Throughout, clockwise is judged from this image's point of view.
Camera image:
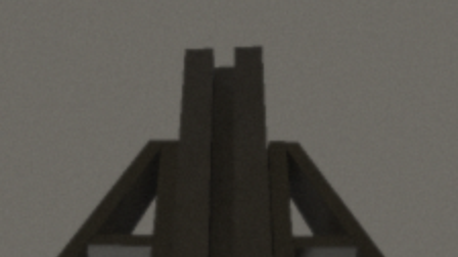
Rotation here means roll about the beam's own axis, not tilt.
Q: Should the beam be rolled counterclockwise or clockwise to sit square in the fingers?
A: clockwise

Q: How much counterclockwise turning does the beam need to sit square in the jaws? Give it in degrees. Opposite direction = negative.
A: -4
